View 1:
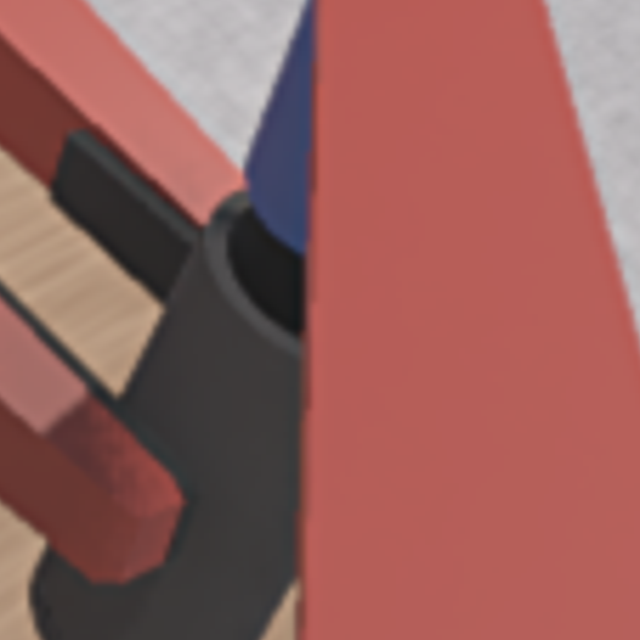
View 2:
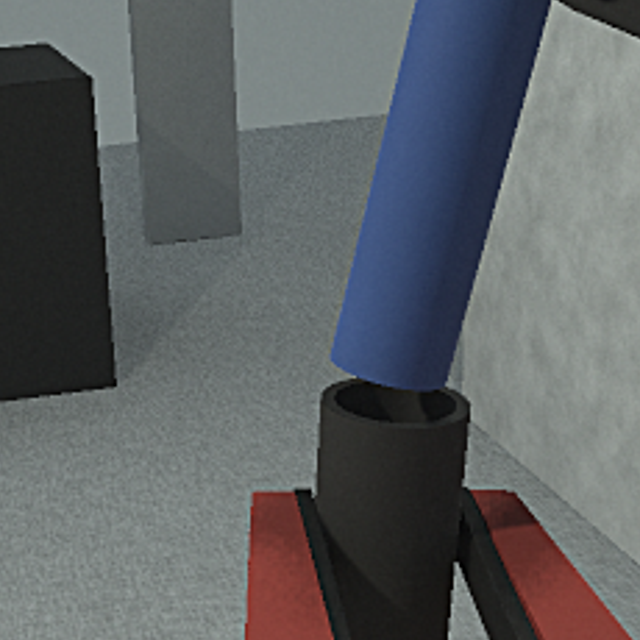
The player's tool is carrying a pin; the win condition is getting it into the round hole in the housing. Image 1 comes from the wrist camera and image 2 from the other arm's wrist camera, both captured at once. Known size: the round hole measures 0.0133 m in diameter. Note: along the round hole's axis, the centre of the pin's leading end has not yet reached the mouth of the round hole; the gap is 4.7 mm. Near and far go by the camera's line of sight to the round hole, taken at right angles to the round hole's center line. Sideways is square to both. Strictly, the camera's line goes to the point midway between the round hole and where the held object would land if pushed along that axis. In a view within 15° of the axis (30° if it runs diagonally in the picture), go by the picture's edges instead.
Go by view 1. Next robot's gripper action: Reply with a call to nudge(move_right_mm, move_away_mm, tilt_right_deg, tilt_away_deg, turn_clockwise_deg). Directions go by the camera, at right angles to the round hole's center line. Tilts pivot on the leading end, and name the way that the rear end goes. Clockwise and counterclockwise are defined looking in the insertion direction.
nudge(1.6, -2.7, 4, 9, 0)
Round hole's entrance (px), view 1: (319, 275)
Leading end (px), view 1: (336, 190)
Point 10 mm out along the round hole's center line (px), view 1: (377, 167)
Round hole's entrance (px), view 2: (395, 400)
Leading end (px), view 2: (387, 368)
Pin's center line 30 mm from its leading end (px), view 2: (459, 90)
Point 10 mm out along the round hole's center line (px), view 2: (401, 314)
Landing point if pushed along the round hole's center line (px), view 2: (384, 409)
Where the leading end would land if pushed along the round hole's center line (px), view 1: (309, 240)
